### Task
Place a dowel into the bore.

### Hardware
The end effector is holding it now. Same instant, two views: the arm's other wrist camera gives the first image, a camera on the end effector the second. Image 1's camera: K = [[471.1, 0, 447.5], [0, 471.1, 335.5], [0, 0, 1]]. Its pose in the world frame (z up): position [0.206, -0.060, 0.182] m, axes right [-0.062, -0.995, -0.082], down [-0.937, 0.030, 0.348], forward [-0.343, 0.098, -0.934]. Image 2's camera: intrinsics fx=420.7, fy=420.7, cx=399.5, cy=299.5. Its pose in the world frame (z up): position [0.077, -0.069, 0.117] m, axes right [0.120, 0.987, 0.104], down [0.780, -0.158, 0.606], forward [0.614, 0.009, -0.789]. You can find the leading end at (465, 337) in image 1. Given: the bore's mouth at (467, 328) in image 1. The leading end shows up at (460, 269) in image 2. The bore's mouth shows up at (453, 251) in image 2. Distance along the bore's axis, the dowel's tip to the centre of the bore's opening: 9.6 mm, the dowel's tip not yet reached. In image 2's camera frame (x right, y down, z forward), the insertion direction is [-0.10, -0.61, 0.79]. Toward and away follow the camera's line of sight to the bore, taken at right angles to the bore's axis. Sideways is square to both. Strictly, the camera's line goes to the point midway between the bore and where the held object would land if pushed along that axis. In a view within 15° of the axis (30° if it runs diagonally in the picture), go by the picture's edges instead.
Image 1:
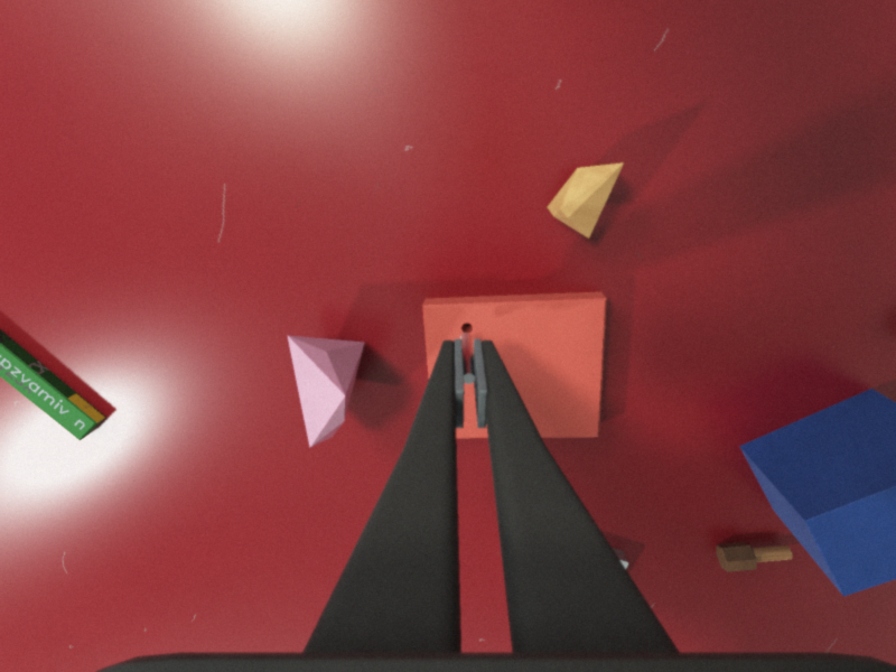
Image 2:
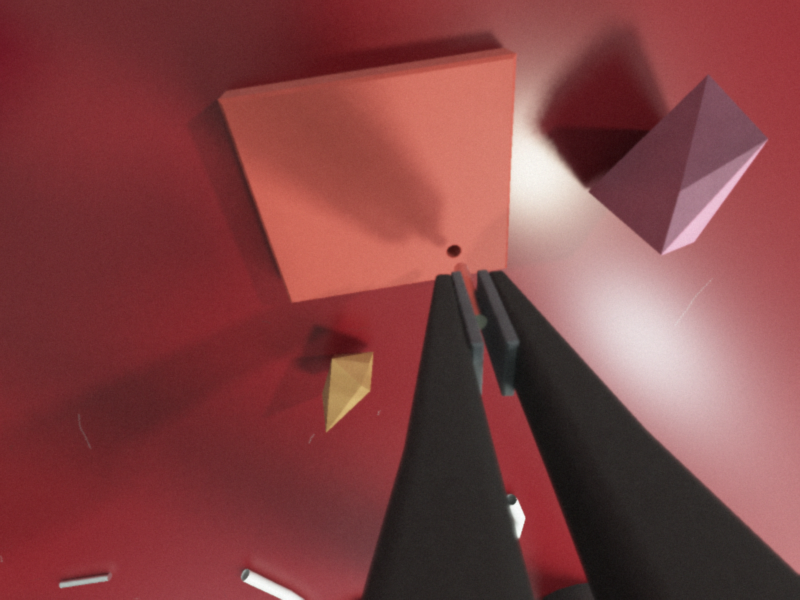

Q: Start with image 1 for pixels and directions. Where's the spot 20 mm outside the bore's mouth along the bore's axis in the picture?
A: (464, 347)

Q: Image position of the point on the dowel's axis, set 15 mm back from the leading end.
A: (467, 358)

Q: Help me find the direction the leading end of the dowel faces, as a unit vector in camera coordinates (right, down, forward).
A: [0.00, -0.48, 0.88]

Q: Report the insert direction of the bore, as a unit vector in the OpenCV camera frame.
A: [0.08, -0.35, 0.93]

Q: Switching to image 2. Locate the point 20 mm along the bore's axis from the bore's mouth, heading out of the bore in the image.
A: (469, 290)

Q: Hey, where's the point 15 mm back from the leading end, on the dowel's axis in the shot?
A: (469, 294)

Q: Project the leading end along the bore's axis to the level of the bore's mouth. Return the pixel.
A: (453, 251)

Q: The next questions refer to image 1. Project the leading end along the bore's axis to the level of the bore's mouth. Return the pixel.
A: (467, 328)

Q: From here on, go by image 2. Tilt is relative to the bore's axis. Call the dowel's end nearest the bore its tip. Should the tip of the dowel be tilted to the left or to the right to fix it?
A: The tip should be tilted to the left.

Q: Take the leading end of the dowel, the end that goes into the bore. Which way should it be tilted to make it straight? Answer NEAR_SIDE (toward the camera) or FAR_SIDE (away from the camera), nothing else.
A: NEAR_SIDE

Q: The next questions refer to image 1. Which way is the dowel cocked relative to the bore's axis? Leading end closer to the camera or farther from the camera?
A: closer

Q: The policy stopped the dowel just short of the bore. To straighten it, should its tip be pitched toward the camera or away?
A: Its tip should be pitched away from the camera.
